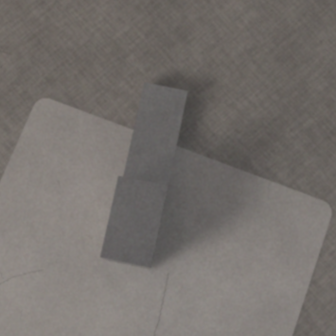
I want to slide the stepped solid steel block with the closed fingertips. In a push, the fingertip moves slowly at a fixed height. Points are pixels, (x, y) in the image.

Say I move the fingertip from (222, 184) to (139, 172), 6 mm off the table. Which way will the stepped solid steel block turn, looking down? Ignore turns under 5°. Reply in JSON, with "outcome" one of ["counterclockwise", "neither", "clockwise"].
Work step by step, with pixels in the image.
In the image, it goes mostly left.
The center of mass is at (140, 202).
The push's line passes above the center of mass.
Pushing left, above the center of mass, turns it counterclockwise.
Answer: {"outcome": "counterclockwise"}
